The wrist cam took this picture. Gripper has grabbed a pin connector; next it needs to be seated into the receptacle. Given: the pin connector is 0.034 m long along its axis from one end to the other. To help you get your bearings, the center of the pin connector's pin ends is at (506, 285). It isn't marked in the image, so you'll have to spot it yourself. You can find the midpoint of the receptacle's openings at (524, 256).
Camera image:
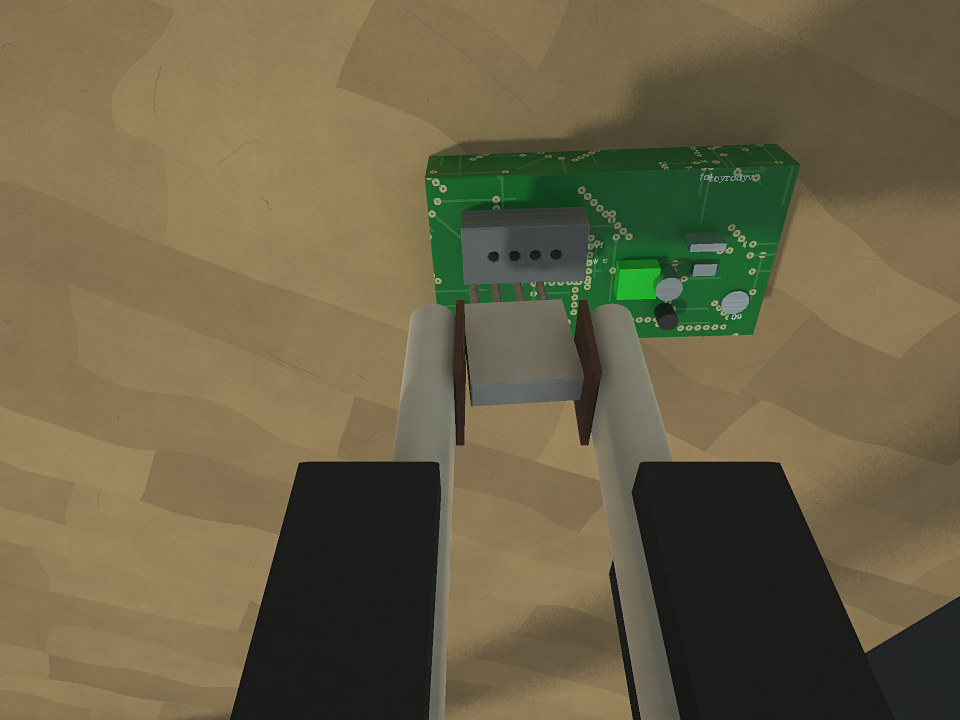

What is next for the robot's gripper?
Swing the pin connector's tail end 4 deg left and 6 deg toward the camera, pivoting on its tip. Twist it 2 deg counterclockwise, as seen from its tail end. Shift the pin connector 5 mm right and 1 mm away from the camera. Then guide it straight in.

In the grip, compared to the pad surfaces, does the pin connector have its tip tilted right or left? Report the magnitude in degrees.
5 deg left

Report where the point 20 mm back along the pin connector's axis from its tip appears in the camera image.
(517, 343)

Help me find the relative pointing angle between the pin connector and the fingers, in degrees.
5

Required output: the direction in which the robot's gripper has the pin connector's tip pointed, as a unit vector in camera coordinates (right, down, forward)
[-0.08, -0.68, 0.73]

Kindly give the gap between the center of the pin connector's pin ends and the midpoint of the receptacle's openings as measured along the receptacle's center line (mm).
15

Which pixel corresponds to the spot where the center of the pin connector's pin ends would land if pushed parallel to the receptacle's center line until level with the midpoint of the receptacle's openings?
(504, 255)

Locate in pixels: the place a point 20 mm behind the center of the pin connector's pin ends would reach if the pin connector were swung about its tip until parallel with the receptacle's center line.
(509, 336)

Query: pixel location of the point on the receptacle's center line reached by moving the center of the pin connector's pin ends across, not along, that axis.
(528, 286)
